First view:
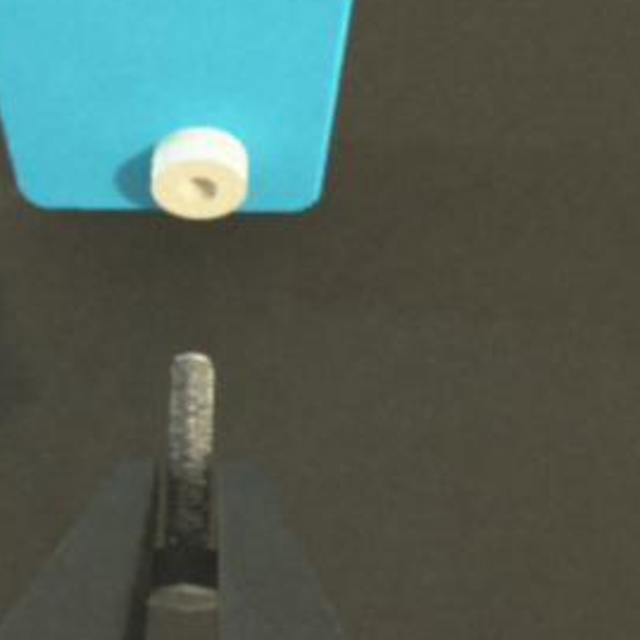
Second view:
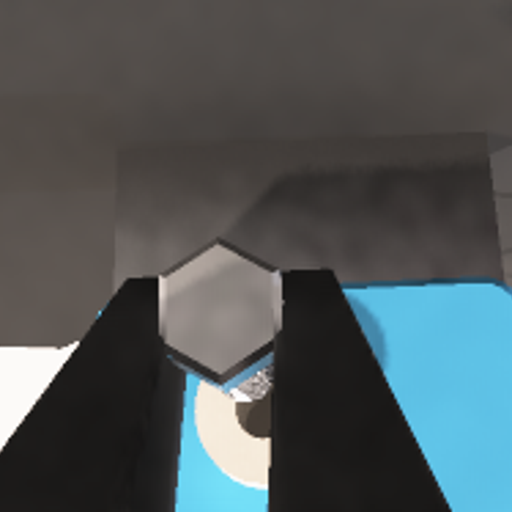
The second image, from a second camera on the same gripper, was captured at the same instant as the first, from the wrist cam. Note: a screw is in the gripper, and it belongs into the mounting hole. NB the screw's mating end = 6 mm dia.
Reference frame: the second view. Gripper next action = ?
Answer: It's lined up and straight, so push it straight in.
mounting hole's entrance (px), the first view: (198, 189)
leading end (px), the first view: (192, 363)
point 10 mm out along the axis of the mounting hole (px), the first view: (197, 237)
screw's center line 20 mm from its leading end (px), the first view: (187, 502)
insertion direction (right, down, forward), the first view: [0.02, -0.78, 0.63]
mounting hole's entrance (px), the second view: (262, 408)
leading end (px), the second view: (245, 369)
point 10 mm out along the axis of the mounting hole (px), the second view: (257, 397)
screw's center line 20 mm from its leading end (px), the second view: (230, 334)
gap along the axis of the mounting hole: 32.7 mm
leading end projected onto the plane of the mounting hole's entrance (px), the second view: (262, 410)
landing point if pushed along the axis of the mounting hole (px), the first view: (198, 188)
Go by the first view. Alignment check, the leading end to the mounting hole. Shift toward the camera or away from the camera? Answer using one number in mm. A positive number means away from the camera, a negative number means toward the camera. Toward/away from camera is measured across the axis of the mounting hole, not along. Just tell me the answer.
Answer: 0.2
